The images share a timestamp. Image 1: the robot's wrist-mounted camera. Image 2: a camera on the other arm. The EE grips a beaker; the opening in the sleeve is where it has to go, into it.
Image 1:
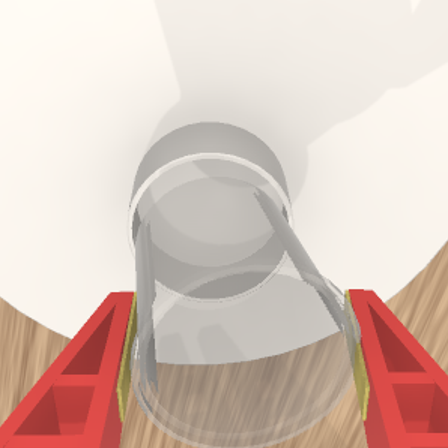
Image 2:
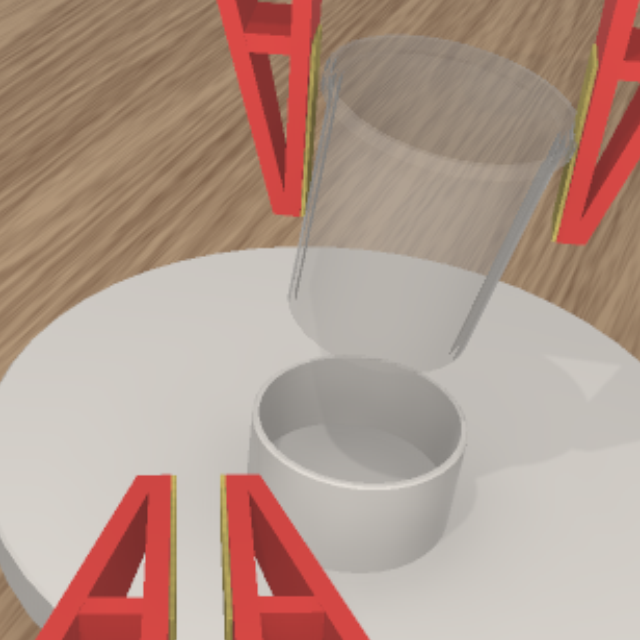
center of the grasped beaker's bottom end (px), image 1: [212, 247]
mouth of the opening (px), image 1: [210, 232]
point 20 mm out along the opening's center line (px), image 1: [211, 275]
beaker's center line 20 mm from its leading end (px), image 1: [228, 299]
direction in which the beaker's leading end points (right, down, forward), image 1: [-0.15, -0.55, 0.82]
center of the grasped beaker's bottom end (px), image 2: [378, 312]
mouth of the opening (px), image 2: [359, 416]
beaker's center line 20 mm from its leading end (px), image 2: [412, 213]
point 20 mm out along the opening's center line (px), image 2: [374, 323]
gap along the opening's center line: 18 mm
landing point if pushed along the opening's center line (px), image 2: [364, 397]
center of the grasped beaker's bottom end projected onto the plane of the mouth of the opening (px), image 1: [211, 209]

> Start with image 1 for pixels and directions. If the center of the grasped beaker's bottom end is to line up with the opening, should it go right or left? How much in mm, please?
0 mm

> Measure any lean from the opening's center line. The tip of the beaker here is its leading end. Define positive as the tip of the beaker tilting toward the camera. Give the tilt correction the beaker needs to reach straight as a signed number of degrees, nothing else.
-2

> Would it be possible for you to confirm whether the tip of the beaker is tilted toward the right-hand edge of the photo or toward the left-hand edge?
It is tilted toward the left-hand edge.

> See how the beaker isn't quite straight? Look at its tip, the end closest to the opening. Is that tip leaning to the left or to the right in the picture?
Left

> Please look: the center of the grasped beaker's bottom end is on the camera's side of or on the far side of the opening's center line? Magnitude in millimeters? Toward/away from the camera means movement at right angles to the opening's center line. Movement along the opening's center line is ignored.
6 mm to the camera's side

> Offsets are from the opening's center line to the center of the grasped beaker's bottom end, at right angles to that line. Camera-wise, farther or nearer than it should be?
Nearer
